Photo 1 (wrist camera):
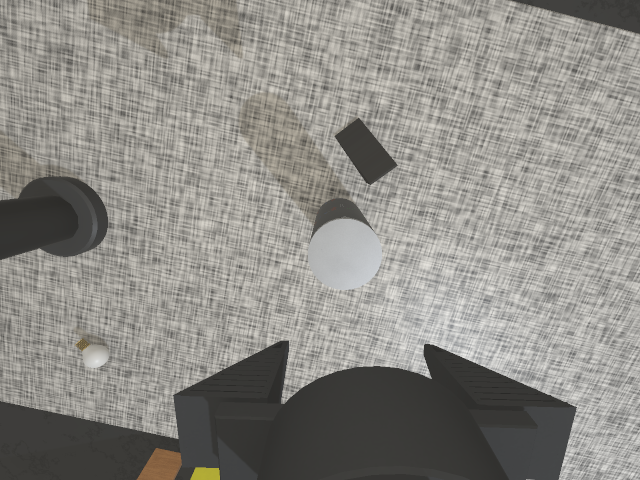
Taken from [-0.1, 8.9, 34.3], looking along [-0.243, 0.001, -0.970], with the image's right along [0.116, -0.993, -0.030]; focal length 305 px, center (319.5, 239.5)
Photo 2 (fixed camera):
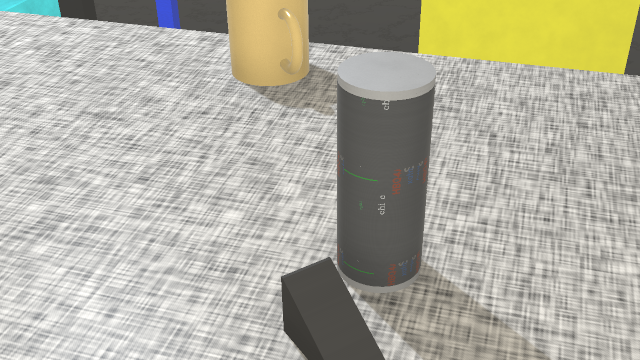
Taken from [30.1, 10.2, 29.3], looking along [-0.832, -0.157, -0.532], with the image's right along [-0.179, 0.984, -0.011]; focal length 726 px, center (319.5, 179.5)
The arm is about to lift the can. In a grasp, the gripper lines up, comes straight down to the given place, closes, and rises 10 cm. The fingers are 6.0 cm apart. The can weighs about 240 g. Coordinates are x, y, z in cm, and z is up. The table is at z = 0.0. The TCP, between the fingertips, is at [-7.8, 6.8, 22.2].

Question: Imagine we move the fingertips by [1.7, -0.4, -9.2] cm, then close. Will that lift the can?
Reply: No.

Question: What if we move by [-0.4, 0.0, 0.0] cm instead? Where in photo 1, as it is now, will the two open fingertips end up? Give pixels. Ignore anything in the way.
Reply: [288, 352] and [422, 356]

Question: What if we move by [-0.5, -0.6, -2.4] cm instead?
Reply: [305, 329] and [420, 332]
